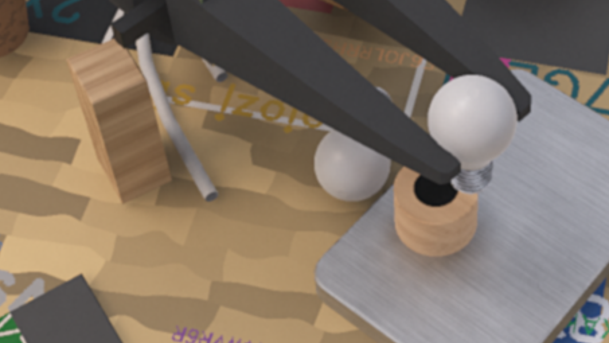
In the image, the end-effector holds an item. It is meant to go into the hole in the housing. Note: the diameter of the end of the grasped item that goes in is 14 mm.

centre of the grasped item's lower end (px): (470, 177)
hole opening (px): (435, 188)
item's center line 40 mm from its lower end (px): (472, 100)
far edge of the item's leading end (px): (470, 160)
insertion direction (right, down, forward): [0.00, 0.66, 0.75]
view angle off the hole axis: 34°
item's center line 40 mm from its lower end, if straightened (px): (472, 100)
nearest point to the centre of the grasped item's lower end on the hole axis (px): (435, 152)
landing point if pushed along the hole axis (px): (469, 212)
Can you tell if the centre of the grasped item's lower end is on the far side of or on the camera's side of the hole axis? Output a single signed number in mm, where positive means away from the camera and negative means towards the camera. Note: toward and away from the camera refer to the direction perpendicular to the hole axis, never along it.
-9.3
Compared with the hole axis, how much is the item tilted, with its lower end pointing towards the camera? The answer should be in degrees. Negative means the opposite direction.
0
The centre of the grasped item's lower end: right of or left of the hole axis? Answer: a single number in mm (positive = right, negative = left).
11.4
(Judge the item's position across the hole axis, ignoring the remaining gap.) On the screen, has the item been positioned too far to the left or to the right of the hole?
It has been positioned too far to the right.
